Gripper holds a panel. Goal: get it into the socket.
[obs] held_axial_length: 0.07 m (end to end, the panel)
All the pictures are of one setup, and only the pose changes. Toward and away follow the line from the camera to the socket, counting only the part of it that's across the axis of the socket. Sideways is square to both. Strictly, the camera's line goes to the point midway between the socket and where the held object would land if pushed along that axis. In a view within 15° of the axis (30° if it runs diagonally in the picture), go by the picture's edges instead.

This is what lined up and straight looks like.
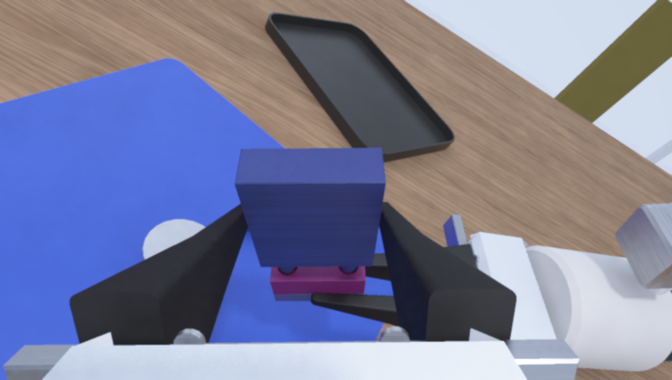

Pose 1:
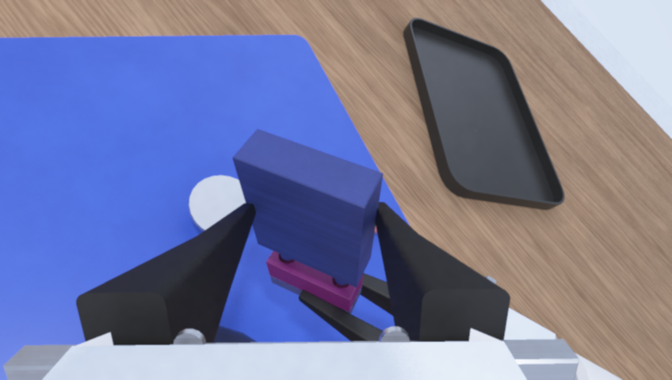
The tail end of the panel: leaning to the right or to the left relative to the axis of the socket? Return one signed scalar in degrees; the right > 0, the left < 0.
0
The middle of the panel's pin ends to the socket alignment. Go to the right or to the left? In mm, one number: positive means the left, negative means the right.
0.3
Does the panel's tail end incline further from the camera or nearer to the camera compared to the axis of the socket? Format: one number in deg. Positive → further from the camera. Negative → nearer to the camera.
0
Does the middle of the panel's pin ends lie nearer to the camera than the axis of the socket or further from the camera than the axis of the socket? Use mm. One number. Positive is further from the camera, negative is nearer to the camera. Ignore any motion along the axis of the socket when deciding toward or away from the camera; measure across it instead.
0.0
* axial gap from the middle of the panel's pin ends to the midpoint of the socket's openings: 1.0 mm

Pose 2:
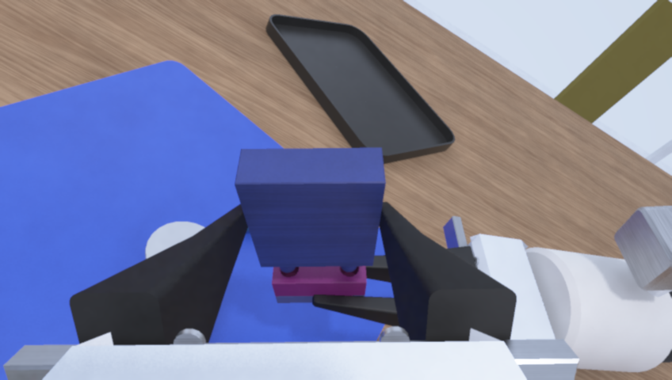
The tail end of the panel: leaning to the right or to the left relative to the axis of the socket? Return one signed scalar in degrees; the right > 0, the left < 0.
0
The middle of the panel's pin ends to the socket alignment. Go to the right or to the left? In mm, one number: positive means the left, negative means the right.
-0.5
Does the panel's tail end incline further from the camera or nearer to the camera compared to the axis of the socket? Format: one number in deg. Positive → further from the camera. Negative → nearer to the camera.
0
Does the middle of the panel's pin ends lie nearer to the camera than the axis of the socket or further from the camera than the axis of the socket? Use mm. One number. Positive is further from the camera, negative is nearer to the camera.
0.1
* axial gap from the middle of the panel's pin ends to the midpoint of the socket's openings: 2.4 mm

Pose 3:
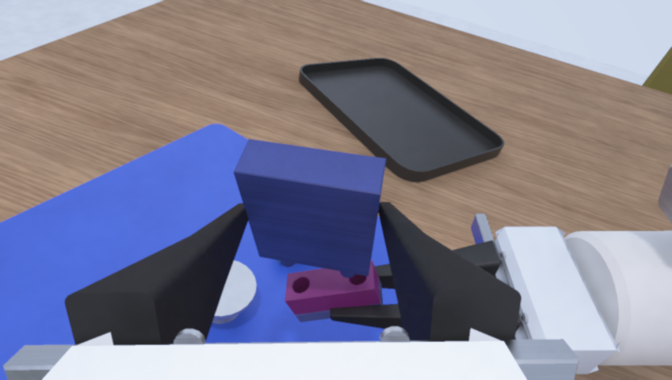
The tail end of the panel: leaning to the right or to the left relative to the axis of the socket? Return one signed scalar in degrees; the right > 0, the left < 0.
11
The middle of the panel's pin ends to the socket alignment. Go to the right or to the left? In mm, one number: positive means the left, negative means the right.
-1.0
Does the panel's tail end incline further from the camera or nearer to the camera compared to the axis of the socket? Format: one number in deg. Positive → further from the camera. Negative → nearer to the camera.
-12
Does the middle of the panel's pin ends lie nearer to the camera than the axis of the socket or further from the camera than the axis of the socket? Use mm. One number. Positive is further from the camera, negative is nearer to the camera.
2.8
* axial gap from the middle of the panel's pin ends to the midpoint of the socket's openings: 10.6 mm

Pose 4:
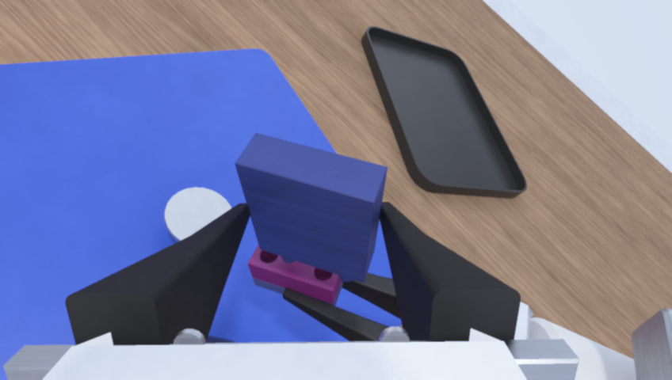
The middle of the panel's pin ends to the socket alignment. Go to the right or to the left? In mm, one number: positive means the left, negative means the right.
10.4
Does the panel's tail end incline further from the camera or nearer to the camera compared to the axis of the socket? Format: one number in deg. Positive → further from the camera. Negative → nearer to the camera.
-2
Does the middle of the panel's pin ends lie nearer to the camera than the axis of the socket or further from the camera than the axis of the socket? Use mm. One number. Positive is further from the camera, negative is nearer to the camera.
-5.5
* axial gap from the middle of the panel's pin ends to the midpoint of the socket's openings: 4.7 mm

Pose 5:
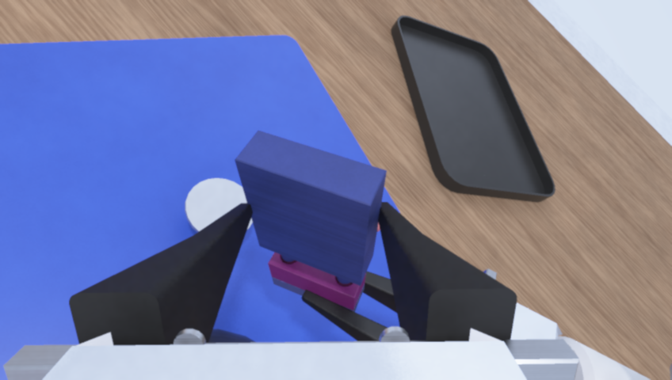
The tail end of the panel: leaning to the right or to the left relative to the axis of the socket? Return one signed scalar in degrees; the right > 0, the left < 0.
0
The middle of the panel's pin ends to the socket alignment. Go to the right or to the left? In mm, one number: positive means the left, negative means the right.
0.0
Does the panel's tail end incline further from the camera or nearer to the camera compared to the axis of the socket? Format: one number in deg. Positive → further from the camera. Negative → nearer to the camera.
0
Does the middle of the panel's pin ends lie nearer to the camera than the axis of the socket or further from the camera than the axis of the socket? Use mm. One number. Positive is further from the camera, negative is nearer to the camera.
0.1
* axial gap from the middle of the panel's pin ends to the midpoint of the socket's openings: 0.2 mm

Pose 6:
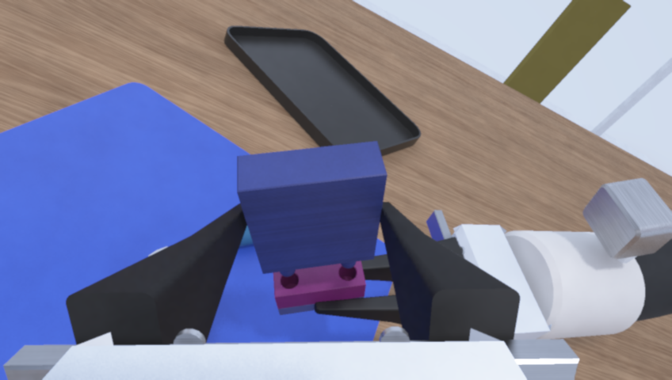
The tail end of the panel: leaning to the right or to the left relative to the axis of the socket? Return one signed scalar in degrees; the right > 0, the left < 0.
0
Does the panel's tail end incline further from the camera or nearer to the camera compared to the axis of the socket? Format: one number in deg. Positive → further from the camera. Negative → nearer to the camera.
0
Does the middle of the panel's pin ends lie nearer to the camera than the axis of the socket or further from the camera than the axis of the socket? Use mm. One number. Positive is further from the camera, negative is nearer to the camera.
0.5
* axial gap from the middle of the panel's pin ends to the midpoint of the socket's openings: 9.8 mm

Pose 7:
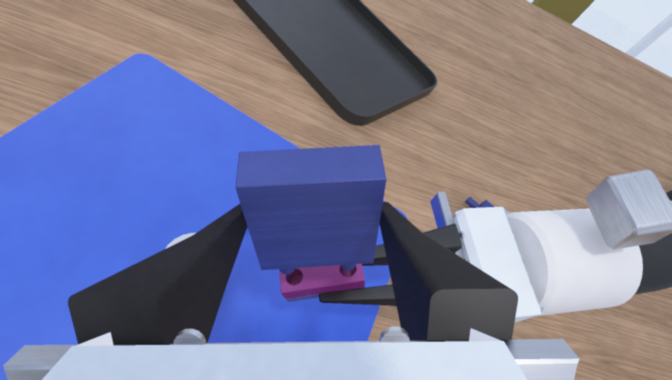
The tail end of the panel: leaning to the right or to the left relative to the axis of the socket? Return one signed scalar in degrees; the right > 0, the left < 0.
7
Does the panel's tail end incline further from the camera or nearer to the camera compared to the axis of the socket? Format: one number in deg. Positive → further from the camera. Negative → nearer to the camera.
9
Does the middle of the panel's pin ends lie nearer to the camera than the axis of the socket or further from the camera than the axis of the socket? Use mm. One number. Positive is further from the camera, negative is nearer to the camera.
-3.2
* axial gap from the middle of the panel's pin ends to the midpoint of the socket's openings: 23.4 mm
